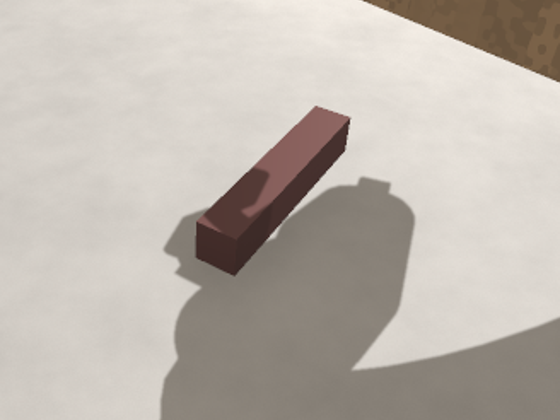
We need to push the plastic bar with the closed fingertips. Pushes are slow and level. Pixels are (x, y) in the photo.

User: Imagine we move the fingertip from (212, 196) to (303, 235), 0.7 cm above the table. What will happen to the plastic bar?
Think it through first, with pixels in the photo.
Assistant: In the photo, it goes mostly right.
The center of mass is at (279, 181). Projected to the push's height, it's at (278, 190).
The push's line passes below the center of mass.
Pushing right, below the center of mass, turns it counterclockwise.
Answer: It slides, and turns counterclockwise by about 40° (seen from above).
